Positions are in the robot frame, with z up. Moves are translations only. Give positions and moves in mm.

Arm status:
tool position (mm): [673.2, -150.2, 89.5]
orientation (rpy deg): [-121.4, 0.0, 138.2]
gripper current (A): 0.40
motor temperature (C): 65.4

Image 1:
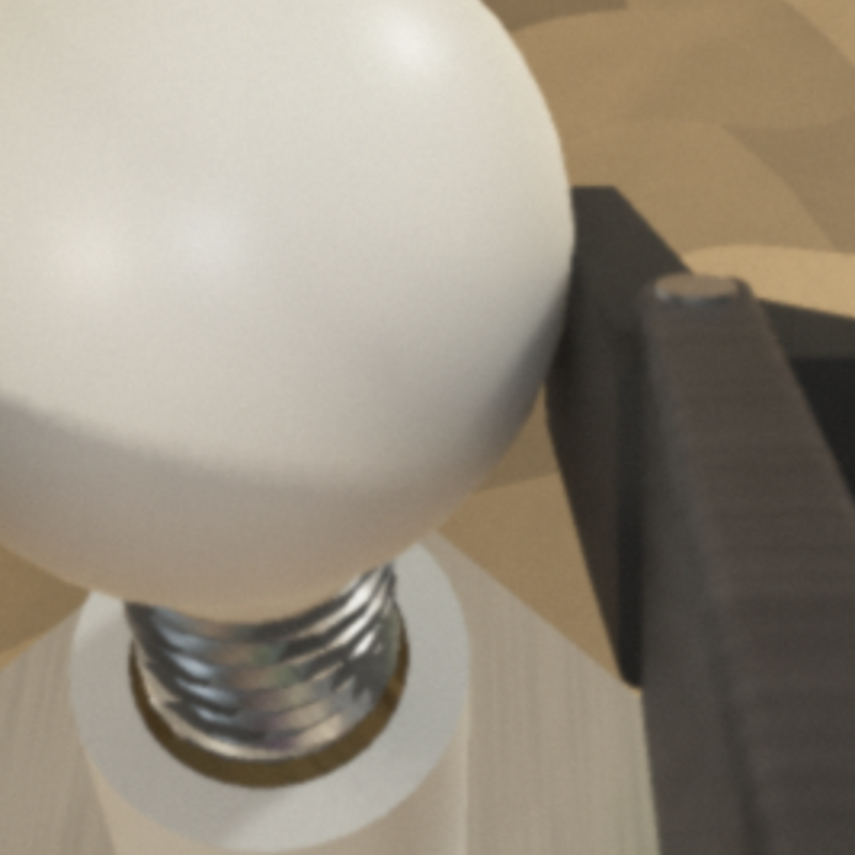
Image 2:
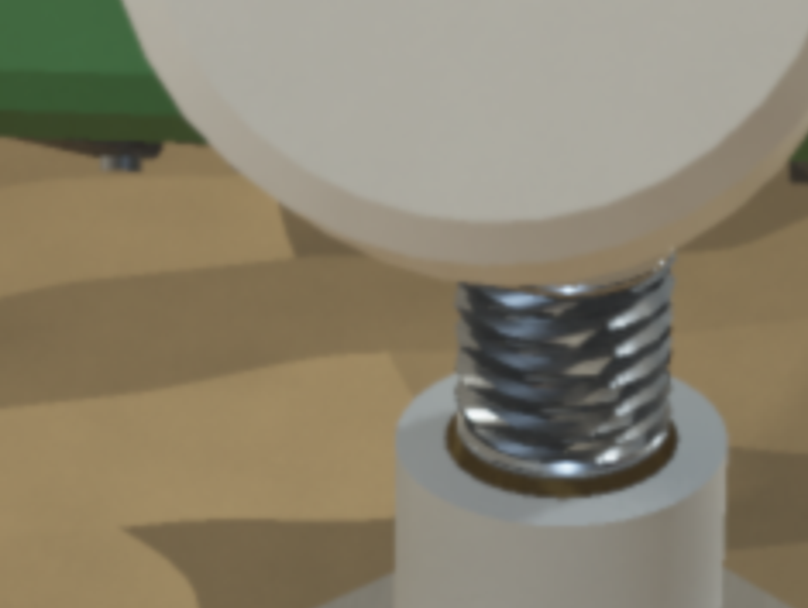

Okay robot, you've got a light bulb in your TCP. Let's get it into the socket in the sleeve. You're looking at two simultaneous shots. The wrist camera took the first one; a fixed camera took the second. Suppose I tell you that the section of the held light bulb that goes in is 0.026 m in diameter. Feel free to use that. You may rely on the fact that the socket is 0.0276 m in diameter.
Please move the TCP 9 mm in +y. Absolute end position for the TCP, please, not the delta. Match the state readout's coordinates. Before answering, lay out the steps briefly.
Now at [673.2, -150.2, 89.5]
Move by [0.0, 9.0, 0.0]
x: 673.2 + 0.0 = 673.2
y: -150.2 + 9.0 = -141.2
z: 89.5 + 0.0 = 89.5
So: [673.2, -141.2, 89.5]
